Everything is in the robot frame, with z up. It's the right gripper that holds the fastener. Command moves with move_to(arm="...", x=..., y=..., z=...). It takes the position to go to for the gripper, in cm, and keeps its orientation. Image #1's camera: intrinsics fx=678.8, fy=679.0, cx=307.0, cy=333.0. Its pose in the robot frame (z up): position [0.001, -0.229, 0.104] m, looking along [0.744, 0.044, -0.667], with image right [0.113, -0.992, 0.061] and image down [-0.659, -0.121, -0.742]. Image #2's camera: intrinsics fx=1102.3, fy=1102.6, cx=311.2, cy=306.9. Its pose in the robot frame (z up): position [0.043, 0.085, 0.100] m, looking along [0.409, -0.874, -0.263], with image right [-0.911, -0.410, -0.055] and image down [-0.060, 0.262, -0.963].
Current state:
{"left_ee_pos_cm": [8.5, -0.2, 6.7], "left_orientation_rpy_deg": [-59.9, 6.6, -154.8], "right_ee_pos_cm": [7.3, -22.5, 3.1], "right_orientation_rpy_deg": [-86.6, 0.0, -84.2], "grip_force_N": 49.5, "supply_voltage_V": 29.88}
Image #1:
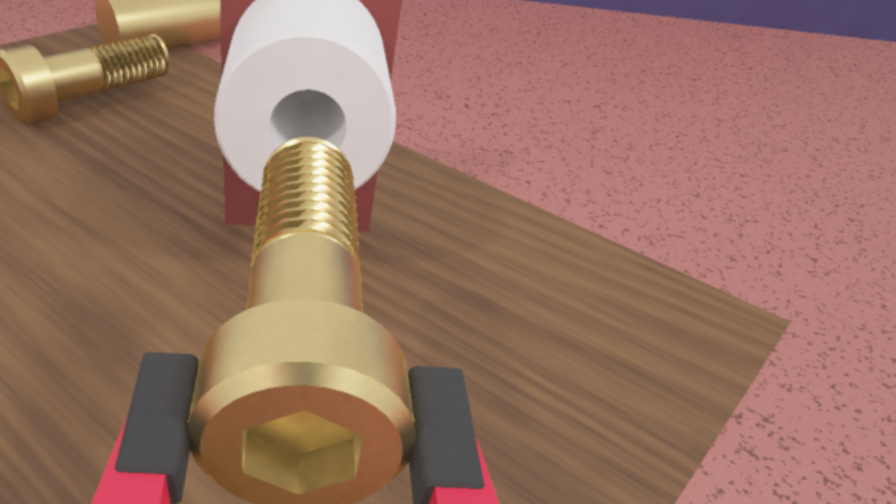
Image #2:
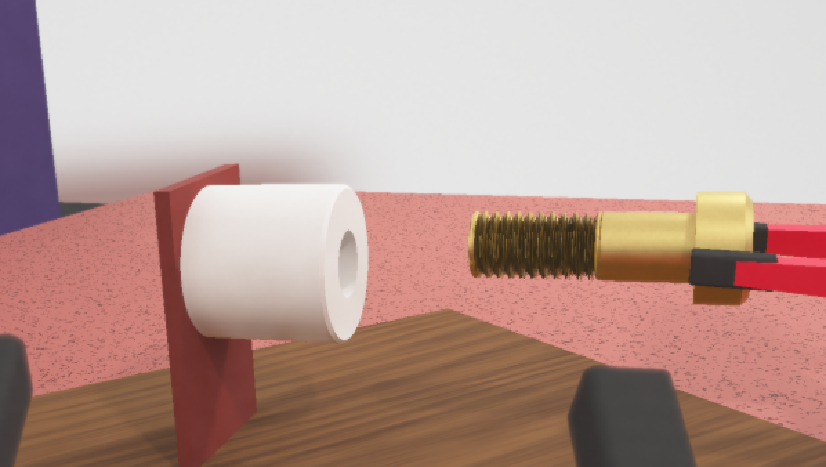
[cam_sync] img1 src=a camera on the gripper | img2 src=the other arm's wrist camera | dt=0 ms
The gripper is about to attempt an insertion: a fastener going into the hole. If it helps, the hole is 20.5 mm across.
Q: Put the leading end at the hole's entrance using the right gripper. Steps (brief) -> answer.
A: Now at [7.3, -22.5, 3.1]
Move by [3.8, 0.4, -0.7]
x: 7.3 + 3.8 = 11.1
y: -22.5 + 0.4 = -22.1
z: 3.1 - 0.7 = 2.4
Answer: move_to(arm="right", x=11.1, y=-22.1, z=2.4)
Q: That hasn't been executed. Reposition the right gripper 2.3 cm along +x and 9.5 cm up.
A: move_to(arm="right", x=9.6, y=-22.5, z=12.6)
